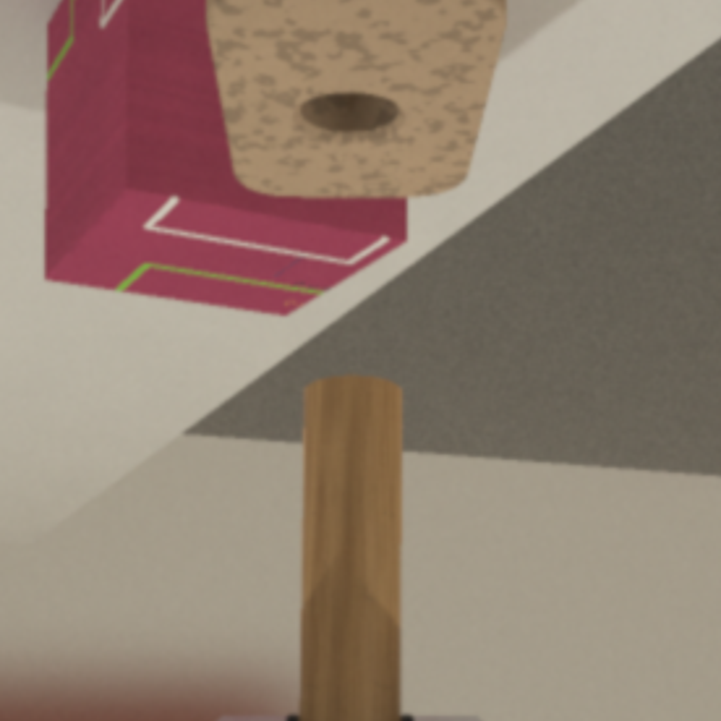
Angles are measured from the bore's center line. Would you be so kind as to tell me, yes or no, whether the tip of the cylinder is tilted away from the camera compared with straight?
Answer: Yes

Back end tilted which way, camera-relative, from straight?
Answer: Toward the camera.

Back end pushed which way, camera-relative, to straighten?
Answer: Away from the camera.

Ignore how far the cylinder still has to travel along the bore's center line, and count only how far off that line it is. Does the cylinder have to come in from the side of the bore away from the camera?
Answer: No

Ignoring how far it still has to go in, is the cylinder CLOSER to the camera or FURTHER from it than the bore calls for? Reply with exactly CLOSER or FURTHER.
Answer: CLOSER

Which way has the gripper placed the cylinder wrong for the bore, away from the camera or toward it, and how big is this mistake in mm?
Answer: Toward the camera, 6.0 mm.
